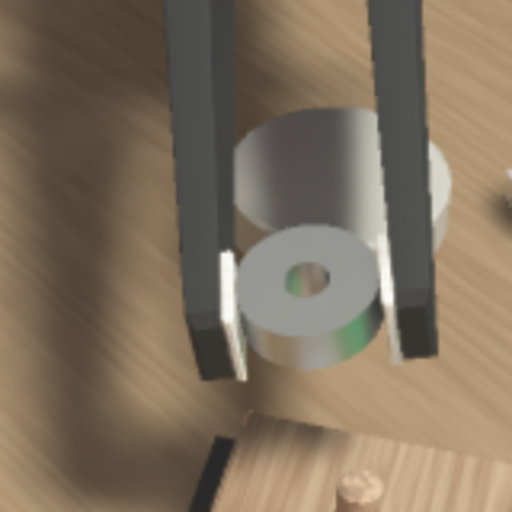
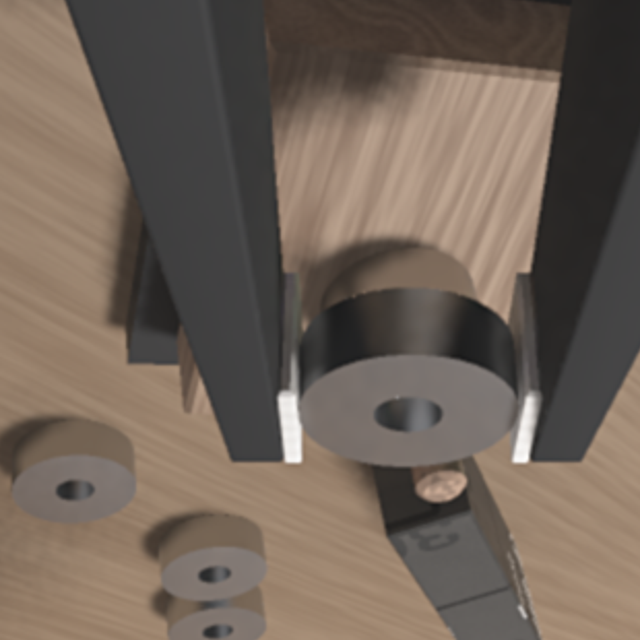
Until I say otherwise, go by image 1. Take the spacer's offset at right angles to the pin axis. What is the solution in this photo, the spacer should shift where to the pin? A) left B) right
B
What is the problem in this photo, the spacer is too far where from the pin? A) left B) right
A
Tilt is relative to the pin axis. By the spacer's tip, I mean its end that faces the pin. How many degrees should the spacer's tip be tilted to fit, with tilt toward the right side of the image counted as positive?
-9°
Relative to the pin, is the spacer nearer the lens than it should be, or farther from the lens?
Farther
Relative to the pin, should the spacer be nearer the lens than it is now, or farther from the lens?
Nearer
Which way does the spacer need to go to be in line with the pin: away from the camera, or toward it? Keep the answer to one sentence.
It needs to go toward the camera.
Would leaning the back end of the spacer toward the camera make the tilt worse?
Yes
